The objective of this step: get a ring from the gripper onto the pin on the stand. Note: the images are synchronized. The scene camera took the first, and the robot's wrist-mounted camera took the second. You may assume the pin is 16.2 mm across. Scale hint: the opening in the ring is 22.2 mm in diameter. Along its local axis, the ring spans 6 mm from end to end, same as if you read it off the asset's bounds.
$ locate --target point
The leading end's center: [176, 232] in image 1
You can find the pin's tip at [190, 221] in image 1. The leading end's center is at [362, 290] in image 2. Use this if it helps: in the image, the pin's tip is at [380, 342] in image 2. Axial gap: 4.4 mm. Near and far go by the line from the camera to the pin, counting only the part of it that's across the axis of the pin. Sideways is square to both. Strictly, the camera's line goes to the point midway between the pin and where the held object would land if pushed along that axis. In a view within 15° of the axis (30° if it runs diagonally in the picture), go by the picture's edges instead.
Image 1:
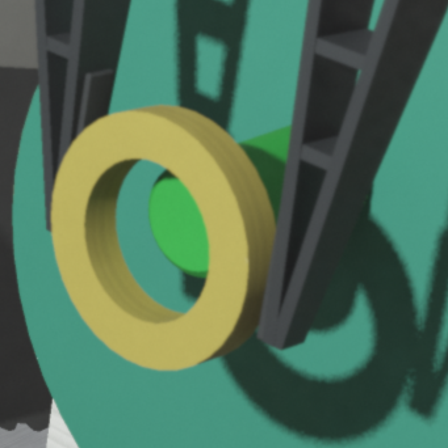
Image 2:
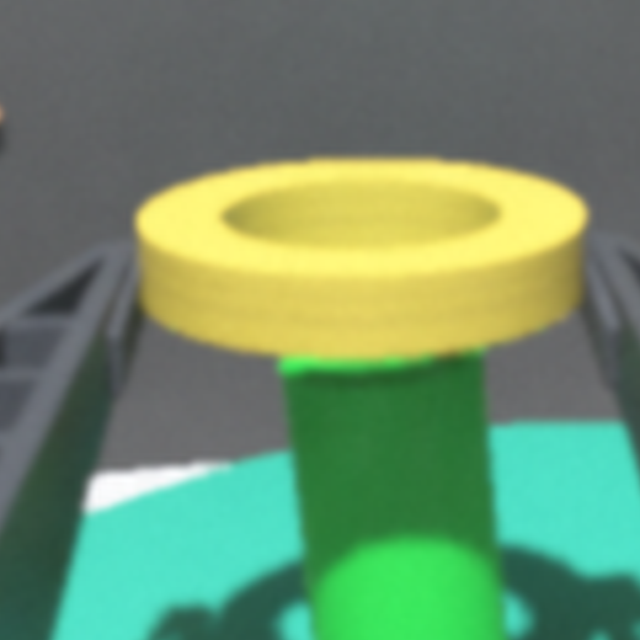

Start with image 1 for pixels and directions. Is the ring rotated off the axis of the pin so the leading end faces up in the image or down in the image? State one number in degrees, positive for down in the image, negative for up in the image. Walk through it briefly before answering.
Leading end at [176, 232]
10 mm back along its center line: [126, 245]
If it were straight, that would be at [131, 249]
The difference has a component of 5.3 px up in the image
At about 7.68 px/mm, that's 5.3 / 7.68 = 0.7 mm
Its back end leans asin(0.7 / 10) = 4° that way, so its leading end points down in the image
Answer: 4
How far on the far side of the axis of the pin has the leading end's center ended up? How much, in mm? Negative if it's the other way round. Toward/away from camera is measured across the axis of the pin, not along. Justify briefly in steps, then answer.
Image 1: leading end at [176, 232], pin at [190, 221]
Image 2: leading end at [362, 290], pin at [380, 342]
Let g be the gap along the axis, d the offset away from image 1's camera, and s the offset downward in image 1
s ≈ 0.7 mm
In image 1 it looks 2.2 mm out along the axis: 0.64 g + 0.77 d = 2.2
In image 2 it looks 4.2 mm out along the axis: 0.96 g + 0.17 d + 0.23 s = 4.2
Solving: g = 4.3 mm, d = -0.8 mm
Answer: -0.8
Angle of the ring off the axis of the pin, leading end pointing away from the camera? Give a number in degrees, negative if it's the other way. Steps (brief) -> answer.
If it were straight, the ring would be seen about 40° from end-on
It's seen about 43° from end-on
Its back end leans 43 - 40 = 3° away from the camera, so its leading end points towards the camera
Answer: -3
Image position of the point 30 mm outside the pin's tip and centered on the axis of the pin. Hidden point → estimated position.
[48, 275]
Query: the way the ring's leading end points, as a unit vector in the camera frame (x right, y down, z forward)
[0.74, -0.10, 0.66]
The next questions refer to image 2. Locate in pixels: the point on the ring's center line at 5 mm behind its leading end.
[361, 229]
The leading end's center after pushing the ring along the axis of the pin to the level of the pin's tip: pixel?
[367, 343]
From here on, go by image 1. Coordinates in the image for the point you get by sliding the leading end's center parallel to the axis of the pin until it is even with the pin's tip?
[196, 225]
